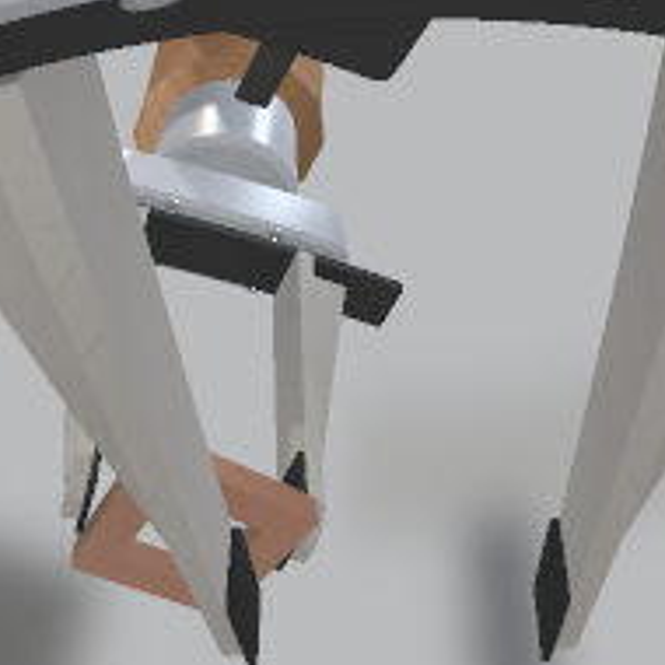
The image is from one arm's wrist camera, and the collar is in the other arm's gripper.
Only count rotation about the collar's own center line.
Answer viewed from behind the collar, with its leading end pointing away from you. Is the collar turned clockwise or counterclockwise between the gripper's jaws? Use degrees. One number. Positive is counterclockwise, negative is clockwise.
13
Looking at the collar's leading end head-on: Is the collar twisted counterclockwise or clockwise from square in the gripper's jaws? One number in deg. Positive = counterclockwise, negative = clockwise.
-13
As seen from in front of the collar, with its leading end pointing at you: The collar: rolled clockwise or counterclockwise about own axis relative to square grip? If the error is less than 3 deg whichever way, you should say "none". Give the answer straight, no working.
Clockwise
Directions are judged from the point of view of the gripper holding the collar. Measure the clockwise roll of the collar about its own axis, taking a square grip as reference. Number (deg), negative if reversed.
-13
